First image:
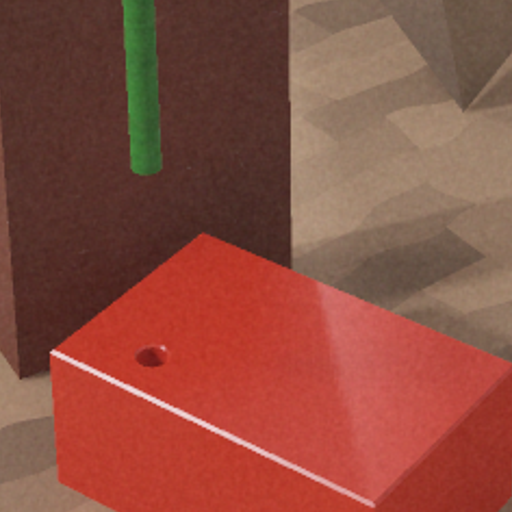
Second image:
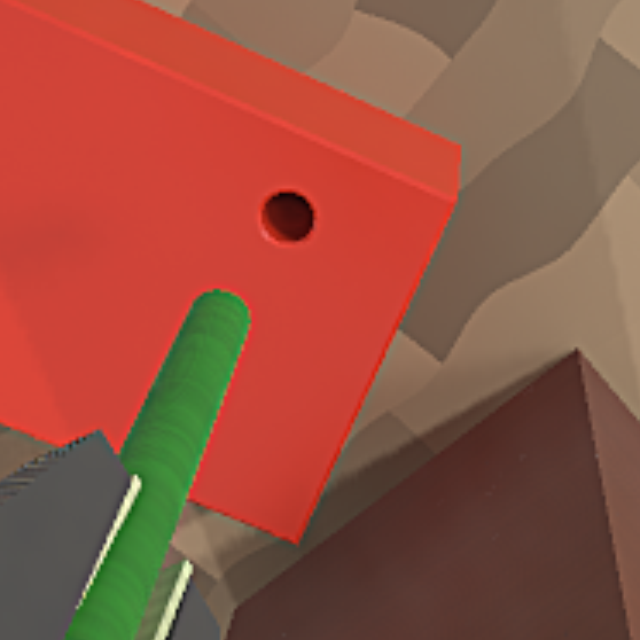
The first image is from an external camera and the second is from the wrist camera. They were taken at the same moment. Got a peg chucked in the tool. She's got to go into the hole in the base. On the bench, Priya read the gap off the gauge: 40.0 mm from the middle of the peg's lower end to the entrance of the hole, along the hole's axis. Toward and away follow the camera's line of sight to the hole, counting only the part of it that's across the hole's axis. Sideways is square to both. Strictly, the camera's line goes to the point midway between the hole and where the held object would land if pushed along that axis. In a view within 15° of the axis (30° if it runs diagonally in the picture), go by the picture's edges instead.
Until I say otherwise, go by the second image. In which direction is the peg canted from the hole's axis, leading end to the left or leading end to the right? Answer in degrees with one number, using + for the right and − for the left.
-1.7

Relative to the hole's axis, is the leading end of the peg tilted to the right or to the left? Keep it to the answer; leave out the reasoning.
left

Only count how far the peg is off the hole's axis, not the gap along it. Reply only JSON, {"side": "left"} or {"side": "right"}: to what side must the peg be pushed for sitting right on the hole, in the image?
{"side": "right"}

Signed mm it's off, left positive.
1.3 mm

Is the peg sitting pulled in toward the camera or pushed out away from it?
Pulled in toward the camera, 0.9 mm.

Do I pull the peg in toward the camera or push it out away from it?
Push it out away from the camera, 0.9 mm.

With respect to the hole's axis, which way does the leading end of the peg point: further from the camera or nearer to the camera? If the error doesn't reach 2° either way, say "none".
none
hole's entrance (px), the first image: [152, 355]
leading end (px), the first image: [146, 167]
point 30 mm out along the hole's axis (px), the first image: [146, 211]
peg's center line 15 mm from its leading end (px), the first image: [142, 87]
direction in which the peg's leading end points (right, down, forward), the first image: [0.04, 0.91, 0.42]
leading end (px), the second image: [219, 319]
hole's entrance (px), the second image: [287, 218]
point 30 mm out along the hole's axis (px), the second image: [246, 300]
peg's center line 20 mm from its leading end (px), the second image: [178, 415]
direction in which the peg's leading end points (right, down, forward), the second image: [-0.01, -0.36, 0.93]
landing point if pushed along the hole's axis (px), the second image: [279, 205]
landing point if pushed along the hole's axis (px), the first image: [154, 361]

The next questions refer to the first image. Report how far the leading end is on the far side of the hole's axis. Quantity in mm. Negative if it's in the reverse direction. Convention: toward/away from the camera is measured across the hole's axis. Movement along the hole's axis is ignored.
-1.6

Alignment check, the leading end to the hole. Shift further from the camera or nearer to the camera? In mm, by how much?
1.6 mm further
